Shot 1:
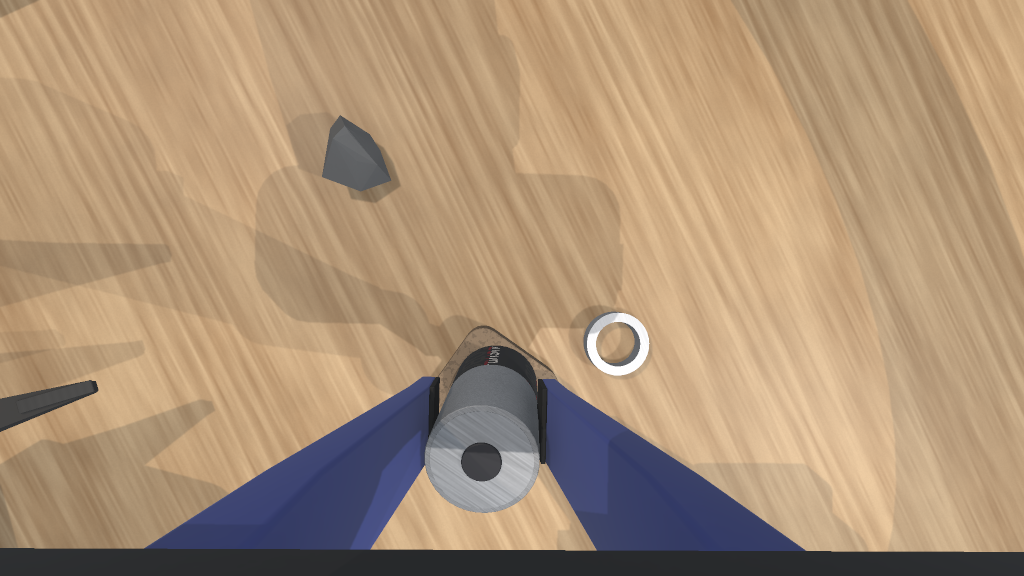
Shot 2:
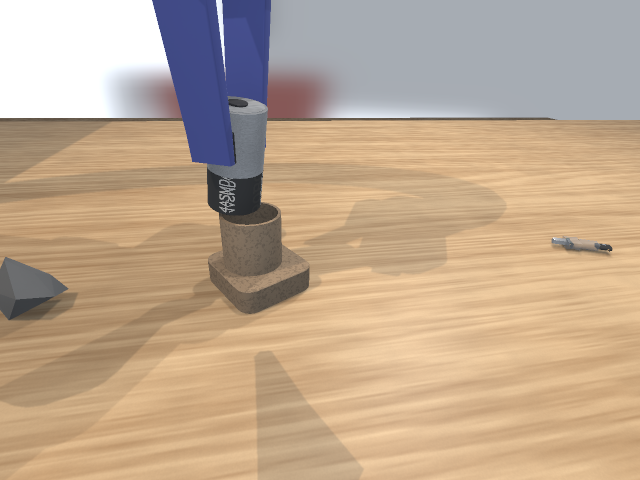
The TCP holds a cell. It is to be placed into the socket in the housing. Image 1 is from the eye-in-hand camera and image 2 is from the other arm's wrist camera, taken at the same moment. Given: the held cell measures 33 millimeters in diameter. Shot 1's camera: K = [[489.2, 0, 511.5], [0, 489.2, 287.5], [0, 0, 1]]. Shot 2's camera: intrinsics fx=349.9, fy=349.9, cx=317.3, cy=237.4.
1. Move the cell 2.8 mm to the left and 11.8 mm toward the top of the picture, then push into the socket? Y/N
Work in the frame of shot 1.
No. That move goes the wrong way. Swing the cell's tail end 4° to the right and 9° toward the top of the picture, pivoting on its tip. Move the cell 2.8 mm to the left and 11.8 mm toward the bottom of the picture. Then slide it straight in.

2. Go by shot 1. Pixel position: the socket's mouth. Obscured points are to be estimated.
[489, 410]

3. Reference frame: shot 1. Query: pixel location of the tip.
[496, 384]

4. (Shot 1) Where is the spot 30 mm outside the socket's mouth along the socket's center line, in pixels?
[489, 432]

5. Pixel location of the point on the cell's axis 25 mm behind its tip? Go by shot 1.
[491, 409]

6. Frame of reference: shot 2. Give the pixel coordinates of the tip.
[234, 202]

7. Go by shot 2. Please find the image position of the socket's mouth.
[250, 212]

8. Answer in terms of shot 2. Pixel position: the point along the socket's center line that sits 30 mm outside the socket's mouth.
[247, 166]

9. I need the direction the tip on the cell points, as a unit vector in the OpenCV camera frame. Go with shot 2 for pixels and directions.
[-0.16, 0.81, 0.56]

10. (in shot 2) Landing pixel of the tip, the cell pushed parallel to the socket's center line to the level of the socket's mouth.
[235, 208]

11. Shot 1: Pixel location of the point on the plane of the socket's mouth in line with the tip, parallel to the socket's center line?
[496, 382]

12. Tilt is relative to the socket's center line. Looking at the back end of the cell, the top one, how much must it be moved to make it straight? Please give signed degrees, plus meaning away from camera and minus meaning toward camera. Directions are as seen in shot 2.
+8°

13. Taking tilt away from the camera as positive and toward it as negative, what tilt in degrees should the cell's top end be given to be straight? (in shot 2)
+8°
